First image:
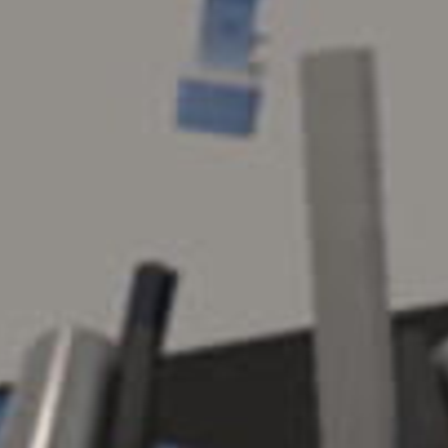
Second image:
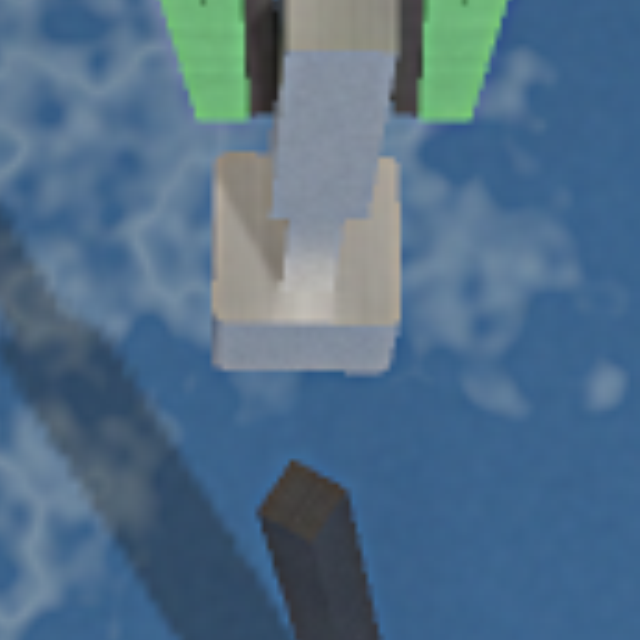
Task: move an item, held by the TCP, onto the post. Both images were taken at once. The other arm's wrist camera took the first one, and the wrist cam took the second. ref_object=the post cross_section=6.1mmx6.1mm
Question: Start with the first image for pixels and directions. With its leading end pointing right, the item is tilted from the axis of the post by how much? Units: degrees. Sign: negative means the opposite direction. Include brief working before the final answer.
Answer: Leading end at (216,119)
20 mm back along its center line: (229,14)
If it were straight, that would be at (240,12)
The difference has a component of 10.3 px left
At about 5.63 px/mm, that's 10.3 / 5.63 = 1.8 mm
Its rear end leans asin(1.8 / 20) = 5° that way, so its leading end points right
So: +5
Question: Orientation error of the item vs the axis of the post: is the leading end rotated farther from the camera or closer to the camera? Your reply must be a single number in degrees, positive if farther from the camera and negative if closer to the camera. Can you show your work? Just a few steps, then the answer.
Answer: If it were straight, the item would be seen about 78° from end-on
It's seen about 69° from end-on
Its rear end leans 78 - 69 = 9° closer to the camera, so its leading end points farther from the camera
So: +9
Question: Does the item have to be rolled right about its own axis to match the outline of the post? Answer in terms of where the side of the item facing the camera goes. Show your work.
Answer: Across its leading end, its midline runs from (176,113) to (255,125)
Matched to the post, that would run from (185,107) to (247,132)
So it's rolled about 33° right
So: No
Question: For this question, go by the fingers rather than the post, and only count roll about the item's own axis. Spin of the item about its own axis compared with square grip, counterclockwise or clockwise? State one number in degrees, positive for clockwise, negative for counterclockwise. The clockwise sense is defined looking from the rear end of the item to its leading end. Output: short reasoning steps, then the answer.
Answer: Across its leading end, its midline runs from (176,113) to (255,125)
Square in the fingers, that would run from (176,113) to (255,125)
So it's rolled about 0°
So: 0
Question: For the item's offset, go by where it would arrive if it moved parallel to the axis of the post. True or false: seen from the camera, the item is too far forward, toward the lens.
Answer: True
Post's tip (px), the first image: (158,267)
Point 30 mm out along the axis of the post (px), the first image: (192,116)
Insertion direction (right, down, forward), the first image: [-0.22, 0.95, 0.21]
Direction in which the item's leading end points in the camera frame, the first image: [-0.13, 0.92, 0.37]
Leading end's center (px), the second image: (300,289)
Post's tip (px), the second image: (302,500)
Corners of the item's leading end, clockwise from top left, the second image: (213,207), (387,211), (390,374), (209,370)
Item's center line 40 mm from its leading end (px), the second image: (332,36)
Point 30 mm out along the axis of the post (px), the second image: (261,346)
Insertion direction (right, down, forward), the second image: [0.10, 0.51, 0.85]
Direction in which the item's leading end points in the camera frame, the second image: [-0.07, 0.44, 0.90]
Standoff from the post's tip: 31.1 mm
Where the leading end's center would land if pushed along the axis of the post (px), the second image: (337,454)
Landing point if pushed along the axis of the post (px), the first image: (179,278)
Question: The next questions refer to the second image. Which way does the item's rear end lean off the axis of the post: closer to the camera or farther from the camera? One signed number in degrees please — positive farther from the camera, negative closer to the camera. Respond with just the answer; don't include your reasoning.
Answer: -7
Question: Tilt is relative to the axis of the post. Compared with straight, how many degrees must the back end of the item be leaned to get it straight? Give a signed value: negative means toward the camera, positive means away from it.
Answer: +7°
